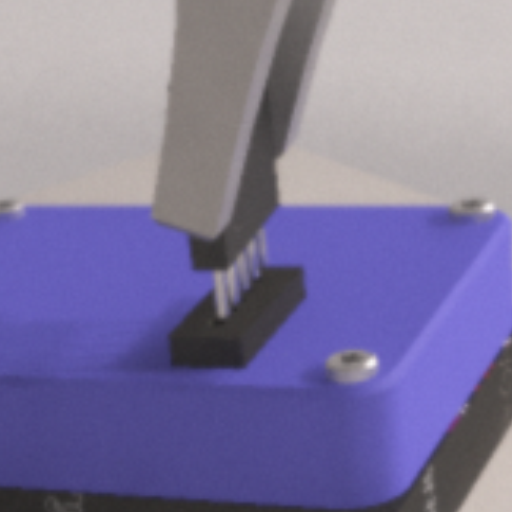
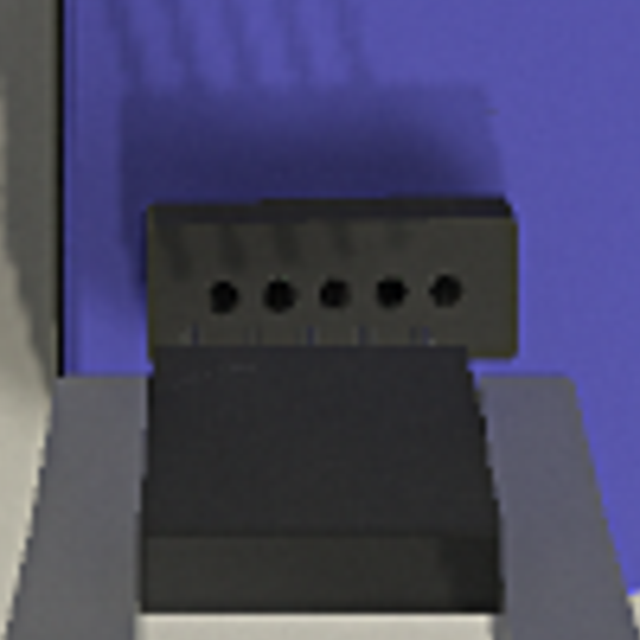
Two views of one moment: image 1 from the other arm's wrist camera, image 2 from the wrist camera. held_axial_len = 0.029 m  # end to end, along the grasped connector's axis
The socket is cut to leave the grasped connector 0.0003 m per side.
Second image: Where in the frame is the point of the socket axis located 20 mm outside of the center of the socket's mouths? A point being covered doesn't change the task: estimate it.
(371, 437)
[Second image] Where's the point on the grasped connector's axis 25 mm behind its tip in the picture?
(318, 532)
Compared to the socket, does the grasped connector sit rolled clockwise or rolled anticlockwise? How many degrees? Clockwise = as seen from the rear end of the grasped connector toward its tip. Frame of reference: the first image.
0 degrees
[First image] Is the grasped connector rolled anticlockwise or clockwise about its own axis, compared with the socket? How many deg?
0 degrees
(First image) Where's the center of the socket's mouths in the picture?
(237, 300)
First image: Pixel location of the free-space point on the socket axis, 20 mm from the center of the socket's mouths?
(222, 139)
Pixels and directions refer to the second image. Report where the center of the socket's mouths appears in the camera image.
(334, 294)
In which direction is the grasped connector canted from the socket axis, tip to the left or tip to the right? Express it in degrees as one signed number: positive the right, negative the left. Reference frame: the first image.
1
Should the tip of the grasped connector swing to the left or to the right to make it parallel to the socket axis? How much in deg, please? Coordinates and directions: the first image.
Left, 1 degree
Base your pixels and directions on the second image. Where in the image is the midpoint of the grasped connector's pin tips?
(308, 335)
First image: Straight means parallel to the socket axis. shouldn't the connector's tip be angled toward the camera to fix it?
yes
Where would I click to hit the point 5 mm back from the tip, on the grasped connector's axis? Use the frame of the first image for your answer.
(238, 249)
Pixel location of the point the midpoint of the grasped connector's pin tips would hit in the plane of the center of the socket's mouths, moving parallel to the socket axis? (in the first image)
(245, 306)
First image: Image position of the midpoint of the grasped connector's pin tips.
(243, 288)
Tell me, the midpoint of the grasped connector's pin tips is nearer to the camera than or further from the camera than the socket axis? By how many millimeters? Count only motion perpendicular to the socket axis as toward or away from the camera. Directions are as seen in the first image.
Nearer, 2.3 mm
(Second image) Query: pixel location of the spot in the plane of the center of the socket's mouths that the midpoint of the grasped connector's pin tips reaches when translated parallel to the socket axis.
(304, 320)
